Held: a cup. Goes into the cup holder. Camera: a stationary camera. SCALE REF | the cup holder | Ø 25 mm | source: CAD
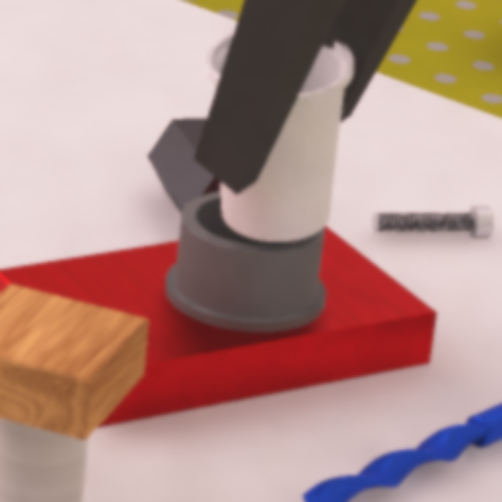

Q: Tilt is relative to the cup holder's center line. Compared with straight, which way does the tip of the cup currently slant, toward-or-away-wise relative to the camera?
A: Away from the camera
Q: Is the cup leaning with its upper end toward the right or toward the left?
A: Its upper end is leaning toward the left.
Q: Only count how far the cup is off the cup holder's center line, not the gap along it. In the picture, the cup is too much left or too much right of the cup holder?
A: Too much right
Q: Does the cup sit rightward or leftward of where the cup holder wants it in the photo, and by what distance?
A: Rightward, 5 mm
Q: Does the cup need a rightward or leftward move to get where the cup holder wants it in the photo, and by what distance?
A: Leftward, 5 mm
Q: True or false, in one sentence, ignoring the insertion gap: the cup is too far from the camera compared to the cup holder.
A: False, it is not too far from the camera.
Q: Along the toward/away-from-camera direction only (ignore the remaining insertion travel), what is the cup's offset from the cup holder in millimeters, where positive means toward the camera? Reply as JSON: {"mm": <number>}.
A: {"mm": 5}
